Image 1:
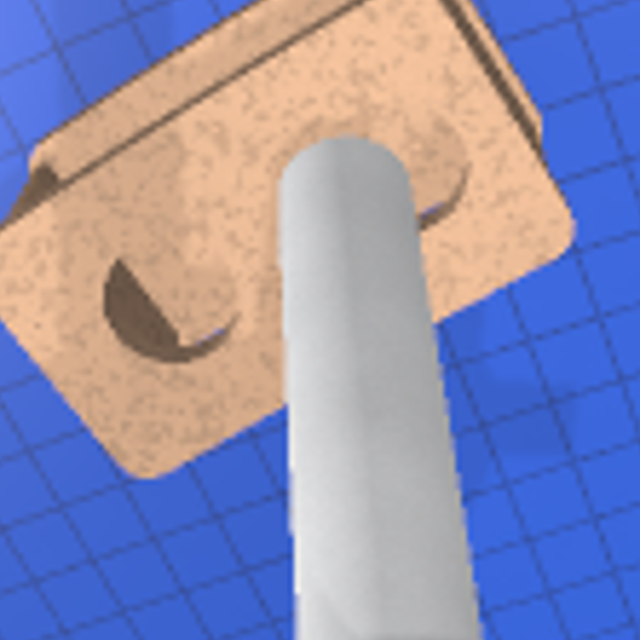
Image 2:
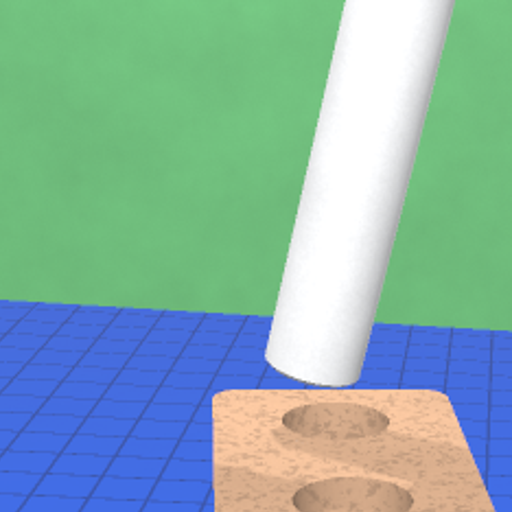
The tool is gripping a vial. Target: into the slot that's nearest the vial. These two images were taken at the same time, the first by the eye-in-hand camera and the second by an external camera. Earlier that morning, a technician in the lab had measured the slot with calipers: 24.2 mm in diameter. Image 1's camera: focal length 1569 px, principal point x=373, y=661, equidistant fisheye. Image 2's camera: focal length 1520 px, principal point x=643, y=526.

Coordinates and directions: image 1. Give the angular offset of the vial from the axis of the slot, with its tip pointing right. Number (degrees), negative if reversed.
-4
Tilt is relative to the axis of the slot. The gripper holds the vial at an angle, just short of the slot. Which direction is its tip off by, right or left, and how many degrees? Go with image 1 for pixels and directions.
Left, 4 degrees
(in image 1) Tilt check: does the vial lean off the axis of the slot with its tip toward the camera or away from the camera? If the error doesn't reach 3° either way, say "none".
Toward
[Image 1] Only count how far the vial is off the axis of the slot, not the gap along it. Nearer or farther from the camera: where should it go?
farther
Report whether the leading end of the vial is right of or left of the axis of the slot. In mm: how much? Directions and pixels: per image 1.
8.4 mm left
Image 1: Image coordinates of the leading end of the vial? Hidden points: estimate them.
x=344, y=189
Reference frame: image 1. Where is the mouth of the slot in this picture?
x=396, y=169
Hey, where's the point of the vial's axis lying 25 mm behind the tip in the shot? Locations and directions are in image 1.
x=353, y=280
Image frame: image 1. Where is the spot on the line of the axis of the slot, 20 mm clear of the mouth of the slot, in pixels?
x=397, y=212
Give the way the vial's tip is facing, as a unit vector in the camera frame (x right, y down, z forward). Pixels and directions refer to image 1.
[-0.07, -0.76, 0.65]
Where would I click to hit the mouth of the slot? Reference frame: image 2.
x=336, y=420
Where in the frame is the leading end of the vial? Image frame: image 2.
x=311, y=369
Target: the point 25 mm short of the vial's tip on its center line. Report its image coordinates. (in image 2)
x=337, y=263
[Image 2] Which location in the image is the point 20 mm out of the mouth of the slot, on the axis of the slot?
x=336, y=336
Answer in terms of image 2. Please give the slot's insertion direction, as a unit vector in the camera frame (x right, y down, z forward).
[-0.09, 0.91, 0.41]
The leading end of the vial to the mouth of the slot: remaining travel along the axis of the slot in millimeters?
14.3 mm
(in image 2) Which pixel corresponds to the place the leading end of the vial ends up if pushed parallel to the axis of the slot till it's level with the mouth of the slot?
x=311, y=430
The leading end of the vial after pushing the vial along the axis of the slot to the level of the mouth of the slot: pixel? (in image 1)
x=345, y=160
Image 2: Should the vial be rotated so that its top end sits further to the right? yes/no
no
